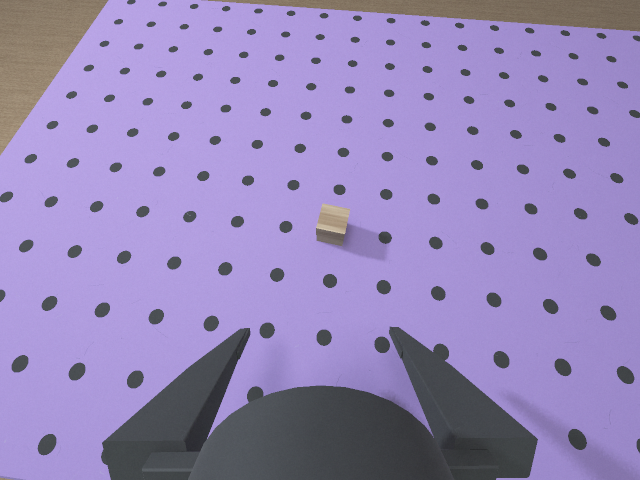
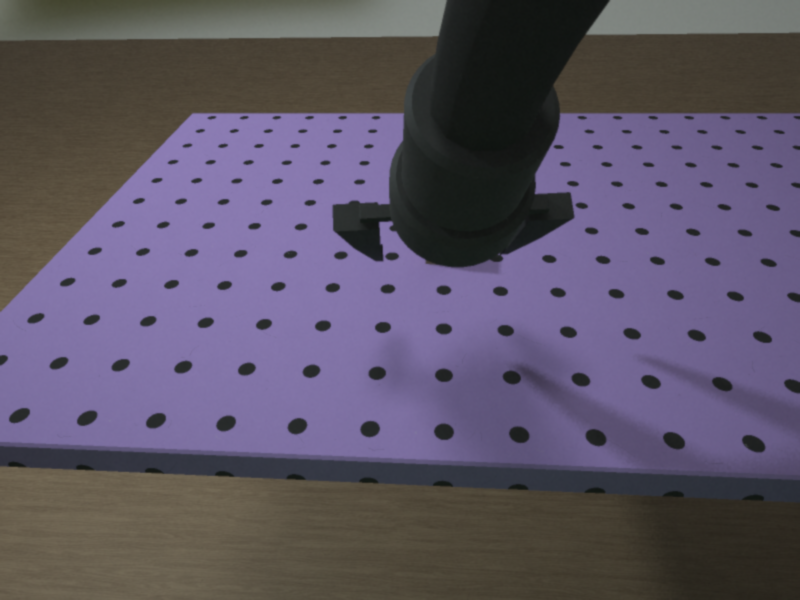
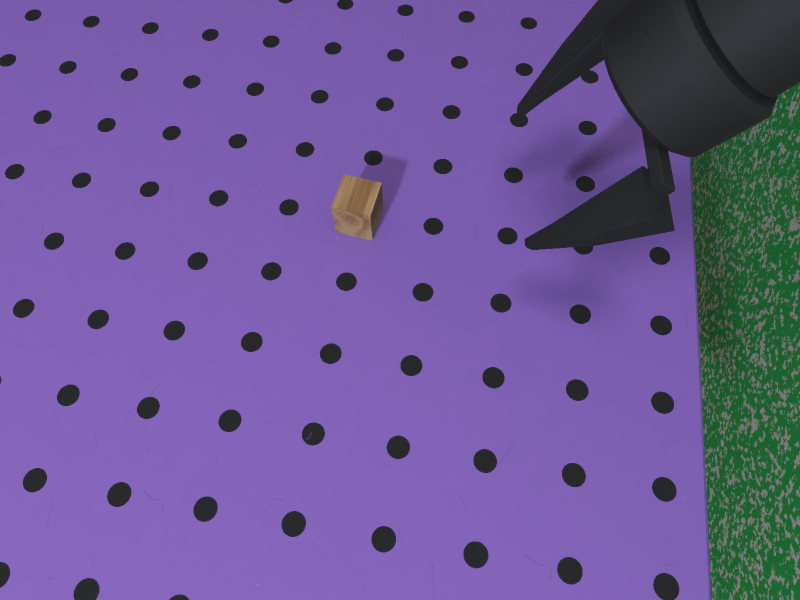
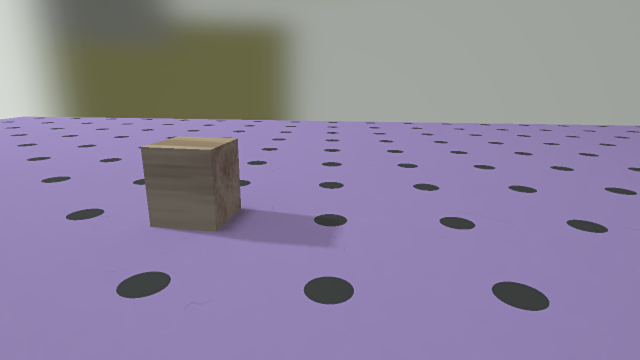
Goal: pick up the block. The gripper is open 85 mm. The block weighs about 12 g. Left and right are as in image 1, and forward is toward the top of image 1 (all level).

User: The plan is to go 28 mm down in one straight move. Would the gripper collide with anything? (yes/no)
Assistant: no
